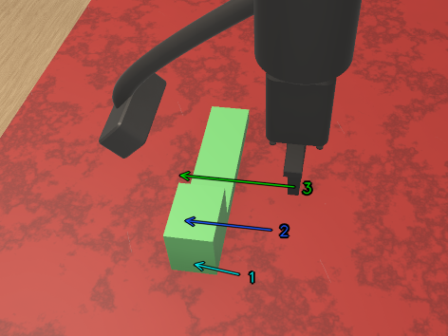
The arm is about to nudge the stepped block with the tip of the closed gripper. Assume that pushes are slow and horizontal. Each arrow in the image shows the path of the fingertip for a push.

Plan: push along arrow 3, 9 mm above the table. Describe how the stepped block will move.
It slides, and turns counterclockwise by about 40° (seen from above).
